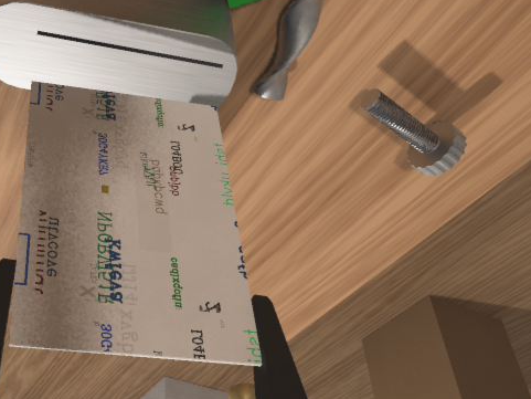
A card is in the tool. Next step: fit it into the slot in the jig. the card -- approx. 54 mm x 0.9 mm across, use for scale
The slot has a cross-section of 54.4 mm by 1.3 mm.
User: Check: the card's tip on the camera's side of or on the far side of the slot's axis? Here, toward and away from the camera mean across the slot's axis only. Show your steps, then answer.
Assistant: Tip at (125, 94), slot at (131, 49)
Gap along the axis ≈ 10.6 mm
Pushed straight in, it lands at (126, 72)
Its miss has a component of 22.6 px away from the camera
Scale that way ≈ 3.05 px/mm
Offset = 22.6 / 3.05 = 7.4 mm
Final answer: far side
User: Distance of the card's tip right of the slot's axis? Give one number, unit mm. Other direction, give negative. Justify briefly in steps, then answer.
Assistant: Tip at (125, 94), slot at (131, 49)
Gap along the axis ≈ 10.6 mm
Pushed straight in, it lands at (126, 72)
Its miss has a component of 4.3 px left
Scale that way ≈ 3.43 px/mm
Offset = 4.3 / 3.43 = 1.3 mm
Final answer: -1.3
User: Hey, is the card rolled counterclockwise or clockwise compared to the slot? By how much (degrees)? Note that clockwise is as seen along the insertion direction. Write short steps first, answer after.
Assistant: Across its tip, its midline runs from (36, 82) to (211, 106)
Matched to the slot, that would run from (36, 82) to (211, 106)
So it's rolled about 0°
Final answer: 0 degrees
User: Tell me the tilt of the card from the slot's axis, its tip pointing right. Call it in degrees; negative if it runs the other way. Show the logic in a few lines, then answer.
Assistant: Tip at (125, 94)
50 mm back along its center line: (132, 226)
If it were straight, that would be at (120, 224)
The difference has a component of 11.9 px right
At about 4.15 px/mm, that's 11.9 / 4.15 = 2.9 mm
Its back end leans asin(2.9 / 50) = 3° that way, so its tip points left
Final answer: -3
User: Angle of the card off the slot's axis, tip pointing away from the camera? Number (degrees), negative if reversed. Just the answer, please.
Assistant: 0
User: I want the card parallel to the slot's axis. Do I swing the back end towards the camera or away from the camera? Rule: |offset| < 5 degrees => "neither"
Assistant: neither
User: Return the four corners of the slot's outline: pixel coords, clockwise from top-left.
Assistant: (41, 31), (220, 63), (218, 67), (40, 35)
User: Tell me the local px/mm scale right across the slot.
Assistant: 3.5
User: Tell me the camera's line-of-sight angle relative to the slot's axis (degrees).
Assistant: 33 degrees
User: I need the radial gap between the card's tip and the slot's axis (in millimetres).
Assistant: 7.5 mm
